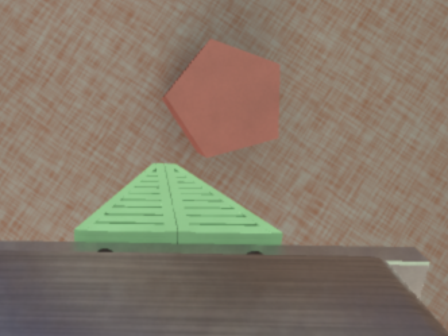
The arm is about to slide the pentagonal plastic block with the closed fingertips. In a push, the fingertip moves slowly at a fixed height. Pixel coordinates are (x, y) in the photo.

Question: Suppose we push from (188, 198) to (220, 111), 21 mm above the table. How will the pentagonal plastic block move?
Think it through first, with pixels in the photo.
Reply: In the photo, it goes mostly up.
The center of mass is at (221, 100).
The push's line passes through the center of mass.
Pushing up, through the center of mass, slides it with almost no turn.
Answer: It slides along with almost no turn.
